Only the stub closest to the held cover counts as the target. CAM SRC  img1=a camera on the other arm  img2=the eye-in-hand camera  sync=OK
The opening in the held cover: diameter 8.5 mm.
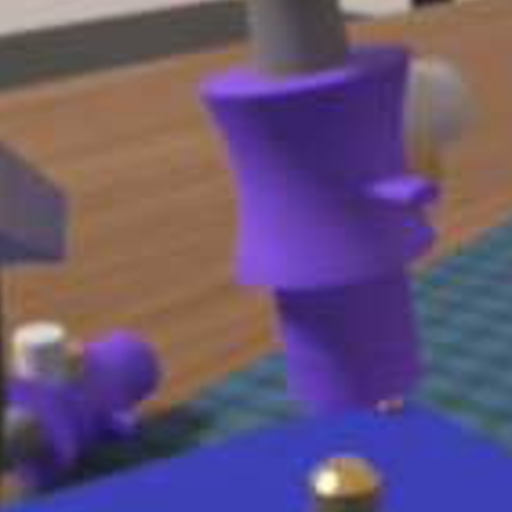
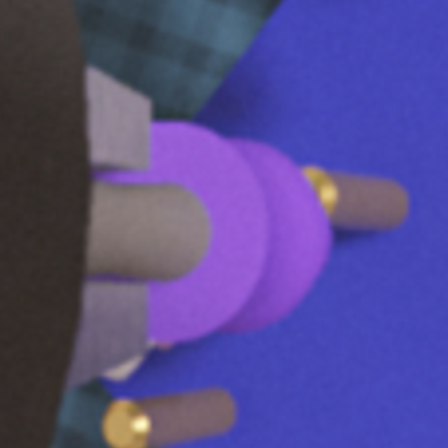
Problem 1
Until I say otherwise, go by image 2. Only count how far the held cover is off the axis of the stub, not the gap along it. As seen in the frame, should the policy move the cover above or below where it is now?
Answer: Above
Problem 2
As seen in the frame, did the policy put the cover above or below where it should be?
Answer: Below
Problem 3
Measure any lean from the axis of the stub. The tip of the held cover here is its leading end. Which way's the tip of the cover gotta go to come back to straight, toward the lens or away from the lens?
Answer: Toward
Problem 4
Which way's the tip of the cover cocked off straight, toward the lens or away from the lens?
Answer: Away
